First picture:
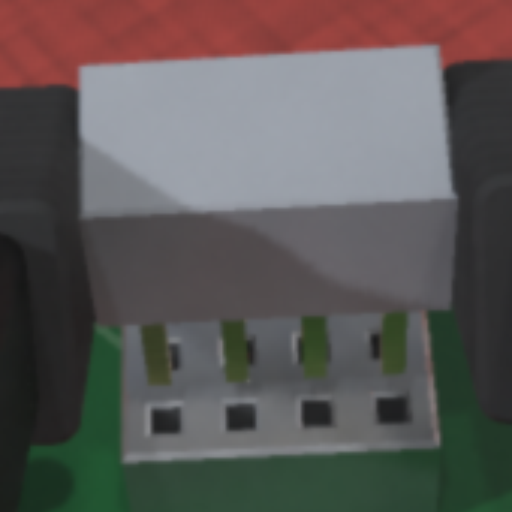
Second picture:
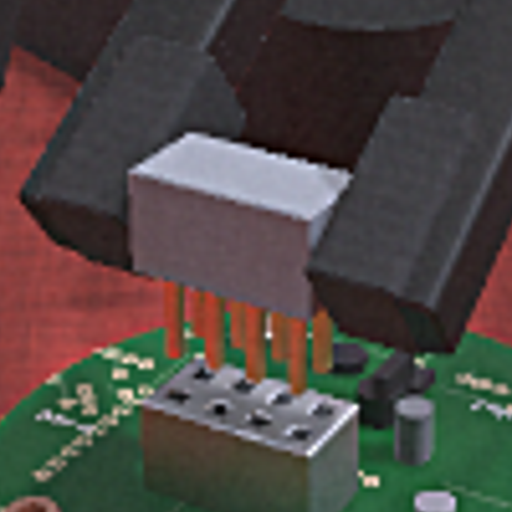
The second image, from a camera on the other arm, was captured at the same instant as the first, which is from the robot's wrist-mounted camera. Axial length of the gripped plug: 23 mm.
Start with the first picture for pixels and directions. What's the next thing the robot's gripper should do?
It's lined up and straight, so push it straight in.
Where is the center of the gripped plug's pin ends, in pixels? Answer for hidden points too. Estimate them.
(274, 337)
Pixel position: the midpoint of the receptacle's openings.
(276, 380)
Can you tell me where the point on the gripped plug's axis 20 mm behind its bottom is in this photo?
(264, 156)
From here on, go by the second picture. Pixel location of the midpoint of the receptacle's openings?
(250, 402)
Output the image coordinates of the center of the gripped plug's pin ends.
(249, 362)
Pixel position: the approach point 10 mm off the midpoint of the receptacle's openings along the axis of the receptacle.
(249, 323)
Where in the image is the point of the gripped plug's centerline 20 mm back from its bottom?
(247, 197)
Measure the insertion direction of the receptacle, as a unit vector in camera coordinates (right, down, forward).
[-0.06, 0.90, 0.43]
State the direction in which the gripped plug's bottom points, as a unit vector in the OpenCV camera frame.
[-0.06, 0.90, 0.43]
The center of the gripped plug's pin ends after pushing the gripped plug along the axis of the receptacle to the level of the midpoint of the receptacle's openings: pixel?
(249, 402)
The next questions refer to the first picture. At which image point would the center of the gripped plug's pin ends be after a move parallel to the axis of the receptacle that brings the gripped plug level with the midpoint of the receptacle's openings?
(276, 378)
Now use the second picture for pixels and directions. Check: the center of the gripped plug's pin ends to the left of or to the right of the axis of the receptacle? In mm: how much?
0 mm
